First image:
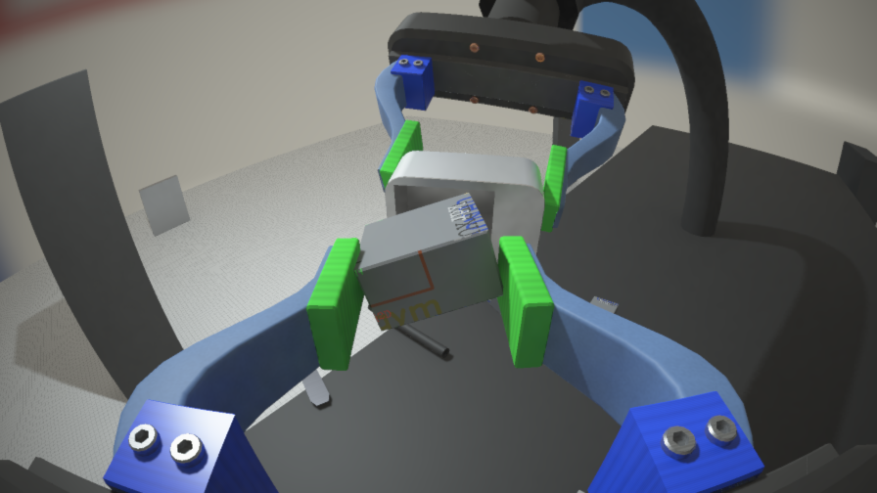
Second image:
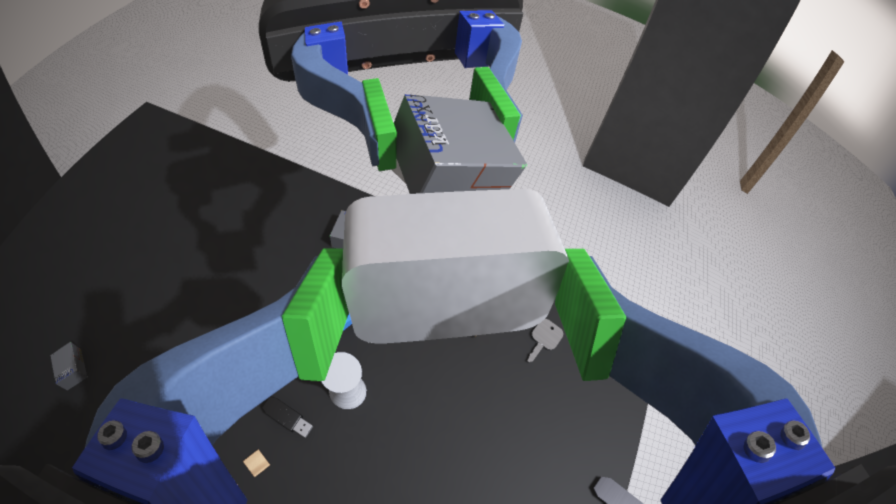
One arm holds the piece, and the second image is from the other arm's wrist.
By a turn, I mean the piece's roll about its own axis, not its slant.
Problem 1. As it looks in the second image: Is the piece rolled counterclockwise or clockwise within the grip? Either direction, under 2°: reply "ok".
clockwise
